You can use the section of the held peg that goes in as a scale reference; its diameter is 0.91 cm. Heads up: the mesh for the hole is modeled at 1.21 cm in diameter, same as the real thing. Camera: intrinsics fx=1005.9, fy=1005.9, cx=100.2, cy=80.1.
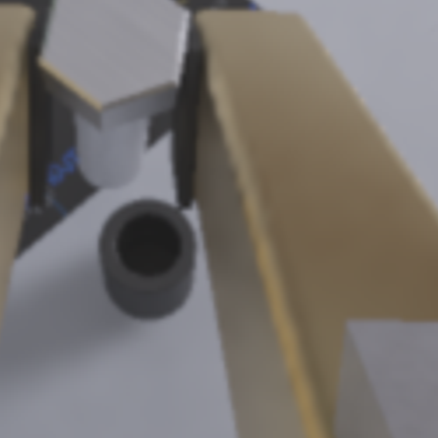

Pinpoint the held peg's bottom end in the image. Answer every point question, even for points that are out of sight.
[110, 160]
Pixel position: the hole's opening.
[147, 244]
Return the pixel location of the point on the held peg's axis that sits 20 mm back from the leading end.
[112, 111]
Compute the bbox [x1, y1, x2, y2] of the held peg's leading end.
[87, 137, 134, 183]
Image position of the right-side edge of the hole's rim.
[180, 242]
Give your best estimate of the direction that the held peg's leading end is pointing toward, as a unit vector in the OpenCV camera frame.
[0.00, 0.38, 0.93]
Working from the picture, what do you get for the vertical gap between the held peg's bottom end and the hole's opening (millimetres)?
49.2
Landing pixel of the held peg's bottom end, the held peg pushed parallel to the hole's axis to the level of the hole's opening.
[121, 265]
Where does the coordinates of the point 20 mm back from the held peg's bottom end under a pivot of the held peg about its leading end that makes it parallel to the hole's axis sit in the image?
[104, 96]
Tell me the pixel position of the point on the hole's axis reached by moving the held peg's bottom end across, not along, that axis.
[144, 133]
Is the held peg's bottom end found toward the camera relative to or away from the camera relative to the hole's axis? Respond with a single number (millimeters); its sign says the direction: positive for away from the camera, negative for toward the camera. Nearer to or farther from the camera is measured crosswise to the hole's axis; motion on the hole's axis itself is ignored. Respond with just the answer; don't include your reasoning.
-3.8
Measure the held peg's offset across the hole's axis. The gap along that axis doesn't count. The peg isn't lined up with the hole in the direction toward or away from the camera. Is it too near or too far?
Too near
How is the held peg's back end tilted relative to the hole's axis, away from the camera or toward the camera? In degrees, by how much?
5.8° toward
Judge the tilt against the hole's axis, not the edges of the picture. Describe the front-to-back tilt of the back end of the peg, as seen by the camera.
Leaning toward the camera
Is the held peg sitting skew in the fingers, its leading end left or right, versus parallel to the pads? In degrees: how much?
0.0°
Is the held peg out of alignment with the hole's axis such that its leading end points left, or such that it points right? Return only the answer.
left
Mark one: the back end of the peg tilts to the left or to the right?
right
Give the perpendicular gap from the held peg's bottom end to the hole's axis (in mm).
6.3
